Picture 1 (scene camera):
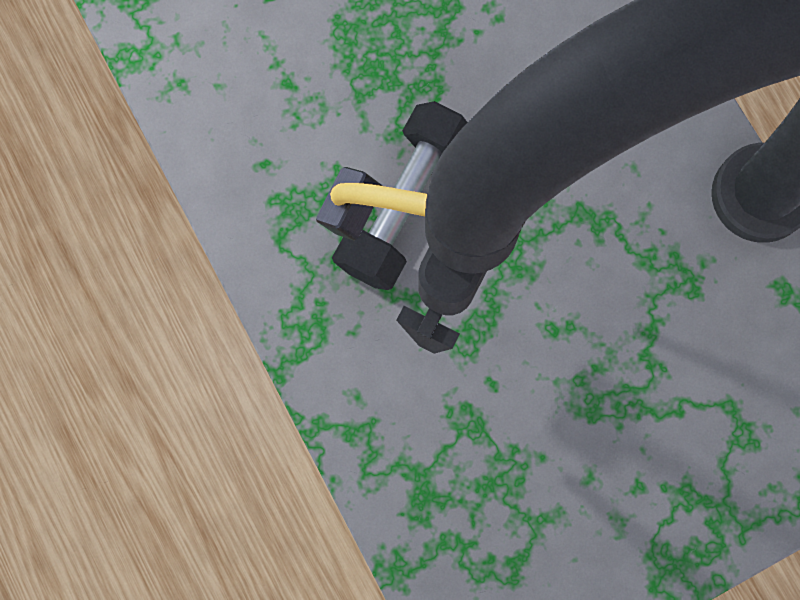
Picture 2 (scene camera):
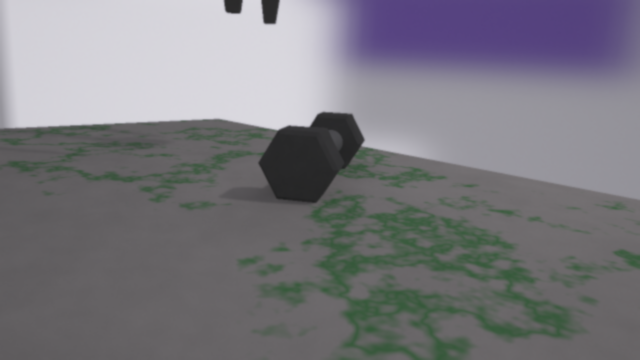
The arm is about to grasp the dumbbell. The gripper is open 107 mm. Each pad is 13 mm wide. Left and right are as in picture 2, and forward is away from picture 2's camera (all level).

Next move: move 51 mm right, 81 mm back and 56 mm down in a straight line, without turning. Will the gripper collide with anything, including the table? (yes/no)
no
